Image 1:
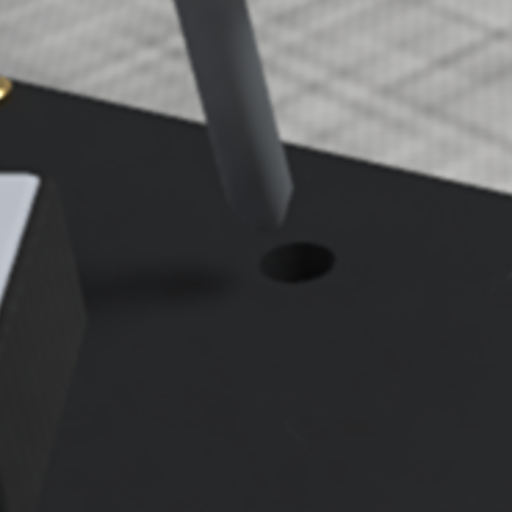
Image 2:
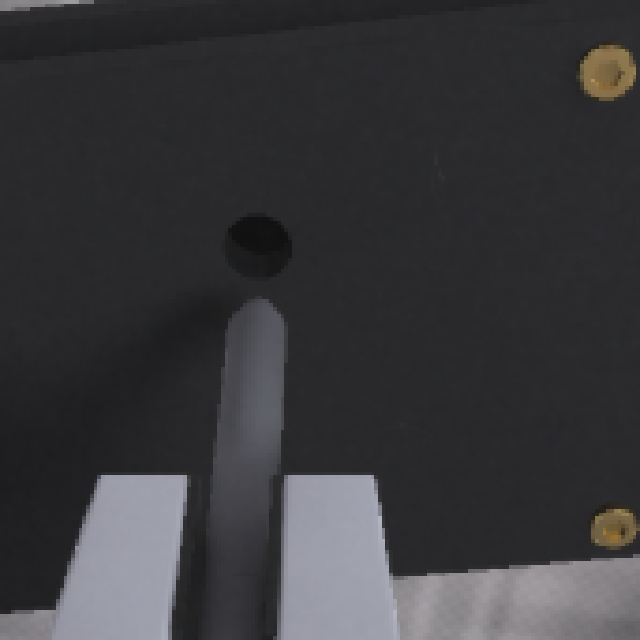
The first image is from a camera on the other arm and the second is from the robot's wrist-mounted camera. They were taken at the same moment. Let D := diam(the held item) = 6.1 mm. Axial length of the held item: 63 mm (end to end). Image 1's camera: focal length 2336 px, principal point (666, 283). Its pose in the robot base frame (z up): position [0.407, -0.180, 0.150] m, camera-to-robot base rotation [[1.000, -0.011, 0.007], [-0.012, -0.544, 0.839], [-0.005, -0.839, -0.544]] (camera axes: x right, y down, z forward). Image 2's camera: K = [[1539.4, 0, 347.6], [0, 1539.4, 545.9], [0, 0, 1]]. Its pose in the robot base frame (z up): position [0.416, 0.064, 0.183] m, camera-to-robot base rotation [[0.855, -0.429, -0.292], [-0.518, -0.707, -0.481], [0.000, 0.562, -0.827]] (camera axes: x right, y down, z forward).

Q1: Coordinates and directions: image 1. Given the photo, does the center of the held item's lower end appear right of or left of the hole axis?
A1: left
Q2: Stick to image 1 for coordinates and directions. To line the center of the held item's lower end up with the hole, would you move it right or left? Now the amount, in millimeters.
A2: right, 2.4 mm
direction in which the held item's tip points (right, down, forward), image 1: [0.09, 0.76, 0.65]
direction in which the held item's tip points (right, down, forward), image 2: [0.00, -0.68, 0.73]
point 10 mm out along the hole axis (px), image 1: (287, 174)
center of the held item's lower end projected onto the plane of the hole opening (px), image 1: (274, 282)
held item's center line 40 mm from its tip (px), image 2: (237, 575)
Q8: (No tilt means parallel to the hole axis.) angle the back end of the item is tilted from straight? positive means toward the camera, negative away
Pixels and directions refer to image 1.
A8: +7°
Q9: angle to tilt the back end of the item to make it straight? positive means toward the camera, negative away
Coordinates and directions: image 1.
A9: -7°
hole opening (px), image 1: (297, 262)
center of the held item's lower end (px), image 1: (266, 222)
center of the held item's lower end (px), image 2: (259, 310)
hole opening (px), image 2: (257, 247)
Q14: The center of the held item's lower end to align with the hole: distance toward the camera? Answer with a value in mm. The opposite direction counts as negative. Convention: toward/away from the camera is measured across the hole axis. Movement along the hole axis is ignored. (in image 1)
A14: -3.3
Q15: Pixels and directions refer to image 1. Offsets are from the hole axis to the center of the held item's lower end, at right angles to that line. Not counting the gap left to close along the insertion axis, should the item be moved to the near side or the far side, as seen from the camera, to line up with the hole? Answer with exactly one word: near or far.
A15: far
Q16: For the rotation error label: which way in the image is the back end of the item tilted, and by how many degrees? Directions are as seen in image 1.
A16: Left, 6°
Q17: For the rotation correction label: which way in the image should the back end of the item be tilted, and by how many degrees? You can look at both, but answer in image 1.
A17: Right, 6°
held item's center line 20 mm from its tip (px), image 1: (222, 48)
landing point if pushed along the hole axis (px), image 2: (262, 282)
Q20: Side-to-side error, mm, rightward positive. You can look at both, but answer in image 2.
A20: 0.9 mm
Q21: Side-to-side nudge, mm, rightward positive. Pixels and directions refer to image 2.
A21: -0.9 mm
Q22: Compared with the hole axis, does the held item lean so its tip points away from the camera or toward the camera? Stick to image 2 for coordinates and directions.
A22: toward
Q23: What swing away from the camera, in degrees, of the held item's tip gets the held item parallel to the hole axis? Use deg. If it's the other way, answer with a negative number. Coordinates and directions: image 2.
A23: 9
